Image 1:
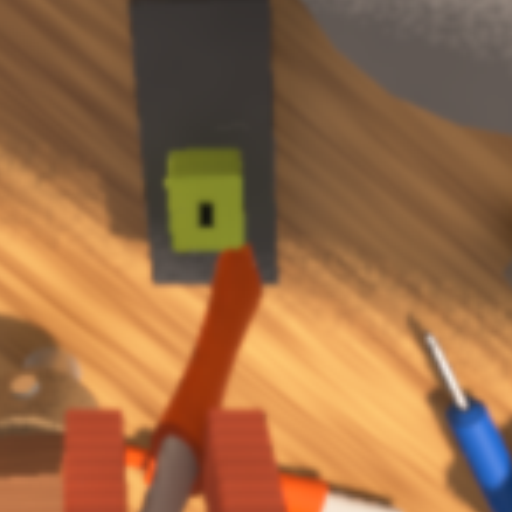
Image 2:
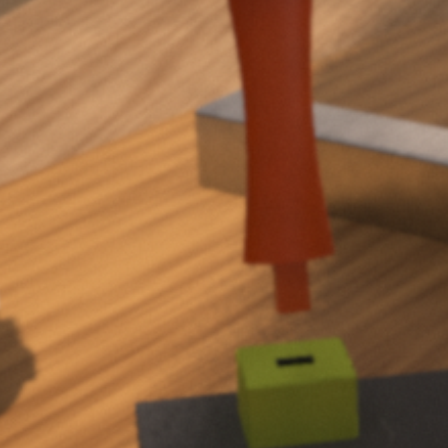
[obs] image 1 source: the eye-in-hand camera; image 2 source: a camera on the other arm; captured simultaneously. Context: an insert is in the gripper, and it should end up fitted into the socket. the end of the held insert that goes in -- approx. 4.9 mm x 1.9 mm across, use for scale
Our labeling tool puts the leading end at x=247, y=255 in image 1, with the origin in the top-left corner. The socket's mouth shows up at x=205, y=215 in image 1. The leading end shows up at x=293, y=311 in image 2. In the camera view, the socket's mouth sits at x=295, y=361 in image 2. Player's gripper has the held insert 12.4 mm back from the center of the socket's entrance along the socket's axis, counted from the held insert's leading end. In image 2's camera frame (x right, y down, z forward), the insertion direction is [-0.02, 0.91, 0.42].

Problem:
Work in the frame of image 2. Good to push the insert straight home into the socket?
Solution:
Not yet. Tilt the insert's rear end 12 degrees towards the camera, pivoting on its leading end. Twist it 10 degrees clockwise, as seen from its rear end. Move the insert 8 mm away from the camera. Then slide it straight in.

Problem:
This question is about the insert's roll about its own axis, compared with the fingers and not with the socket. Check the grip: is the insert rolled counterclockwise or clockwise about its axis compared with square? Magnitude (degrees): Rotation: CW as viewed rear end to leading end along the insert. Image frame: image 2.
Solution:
Unclear from this view: probably between 4 degrees counterclockwise and 33 degrees counterclockwise. A closer look or another angle would help.

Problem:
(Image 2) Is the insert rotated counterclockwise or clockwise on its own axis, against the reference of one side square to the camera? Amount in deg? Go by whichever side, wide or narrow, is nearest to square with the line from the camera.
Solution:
Can't tell exactly from this view: probably between 1 degree counterclockwise and 31 degrees counterclockwise. A closer look or another angle would help.
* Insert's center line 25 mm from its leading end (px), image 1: x=219, y=340
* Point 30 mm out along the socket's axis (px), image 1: x=202, y=308
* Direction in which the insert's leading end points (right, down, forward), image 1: [0.32, -0.42, 0.85]
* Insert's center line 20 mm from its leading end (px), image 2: x=283, y=180
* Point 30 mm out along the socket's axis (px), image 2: x=288, y=183
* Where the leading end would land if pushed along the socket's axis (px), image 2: x=295, y=384
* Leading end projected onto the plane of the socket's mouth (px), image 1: x=246, y=219
